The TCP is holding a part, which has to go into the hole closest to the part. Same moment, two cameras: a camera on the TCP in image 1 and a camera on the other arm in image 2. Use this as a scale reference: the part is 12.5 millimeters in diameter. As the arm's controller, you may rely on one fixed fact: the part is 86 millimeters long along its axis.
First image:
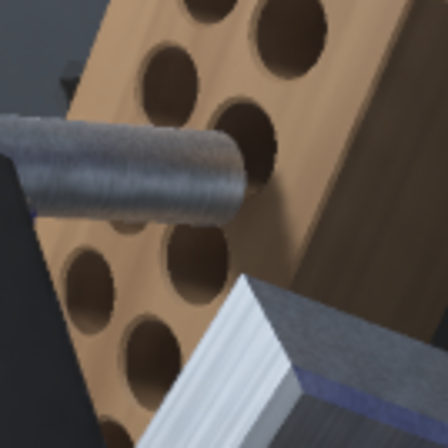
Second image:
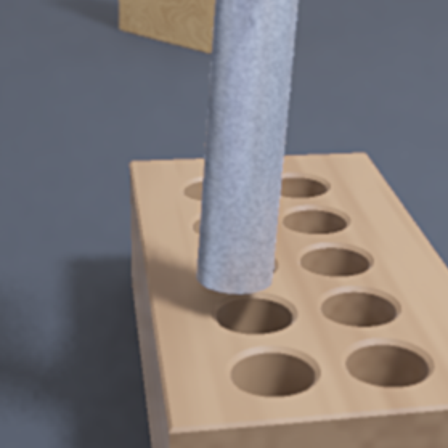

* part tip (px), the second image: [234, 278]
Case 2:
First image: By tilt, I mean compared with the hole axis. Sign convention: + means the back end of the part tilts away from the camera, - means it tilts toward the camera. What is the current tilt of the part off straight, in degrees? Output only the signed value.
+6
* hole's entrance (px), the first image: [238, 147]
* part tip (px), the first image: [215, 178]
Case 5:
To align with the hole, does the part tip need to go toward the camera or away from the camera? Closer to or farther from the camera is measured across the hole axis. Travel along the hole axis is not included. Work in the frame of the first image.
away
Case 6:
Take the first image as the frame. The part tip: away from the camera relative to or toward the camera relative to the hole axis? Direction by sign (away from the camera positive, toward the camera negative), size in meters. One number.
-0.0011
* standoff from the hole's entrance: 0.0046 m
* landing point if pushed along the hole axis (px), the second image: [233, 303]
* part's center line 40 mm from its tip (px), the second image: [253, 35]
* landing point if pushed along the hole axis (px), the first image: [242, 181]
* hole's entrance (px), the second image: [254, 312]
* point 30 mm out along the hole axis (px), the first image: [57, 124]
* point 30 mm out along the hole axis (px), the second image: [258, 138]
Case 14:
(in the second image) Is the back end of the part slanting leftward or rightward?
It slants rightward.
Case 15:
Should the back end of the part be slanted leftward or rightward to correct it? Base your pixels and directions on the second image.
It should be slanted leftward.
